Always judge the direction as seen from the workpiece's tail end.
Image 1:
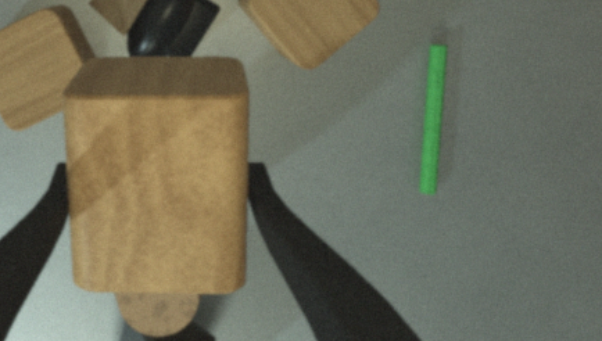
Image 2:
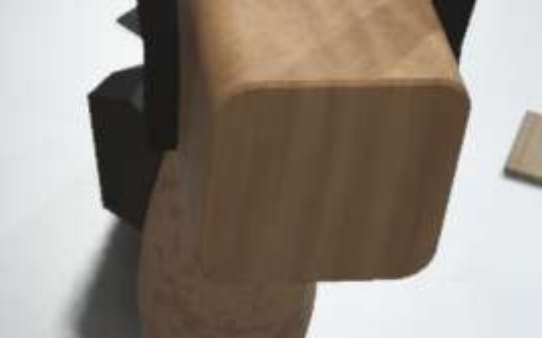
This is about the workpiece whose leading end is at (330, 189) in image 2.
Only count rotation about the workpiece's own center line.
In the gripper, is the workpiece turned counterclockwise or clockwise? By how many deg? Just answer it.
3° counterclockwise
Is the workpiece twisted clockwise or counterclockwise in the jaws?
Counterclockwise
